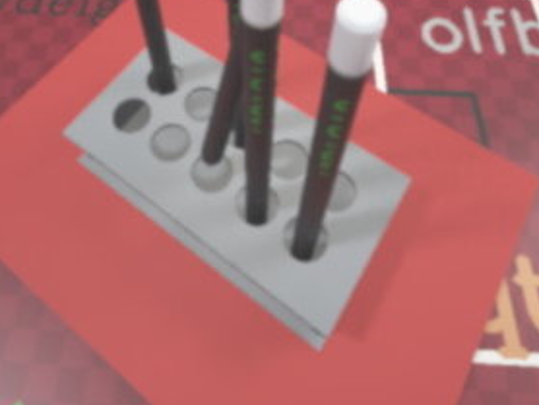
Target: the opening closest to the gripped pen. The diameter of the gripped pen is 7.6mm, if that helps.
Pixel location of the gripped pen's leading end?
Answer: [208, 166]

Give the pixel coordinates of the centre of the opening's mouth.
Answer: [212, 172]

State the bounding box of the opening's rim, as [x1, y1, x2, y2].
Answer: [191, 152, 233, 193]

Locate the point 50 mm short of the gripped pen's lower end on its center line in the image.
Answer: [231, 90]

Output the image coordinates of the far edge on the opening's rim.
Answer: [209, 152]

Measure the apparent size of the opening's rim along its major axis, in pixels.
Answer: 43 px

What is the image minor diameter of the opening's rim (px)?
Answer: 40 px

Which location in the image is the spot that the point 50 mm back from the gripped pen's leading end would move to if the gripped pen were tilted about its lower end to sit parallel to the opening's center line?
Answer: [197, 92]

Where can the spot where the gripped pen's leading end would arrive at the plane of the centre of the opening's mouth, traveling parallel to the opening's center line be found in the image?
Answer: [208, 170]

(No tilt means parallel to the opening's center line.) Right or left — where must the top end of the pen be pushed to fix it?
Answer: It must be pushed to the left.

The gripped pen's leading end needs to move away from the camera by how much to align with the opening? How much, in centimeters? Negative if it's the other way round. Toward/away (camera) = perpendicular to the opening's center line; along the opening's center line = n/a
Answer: -0.09
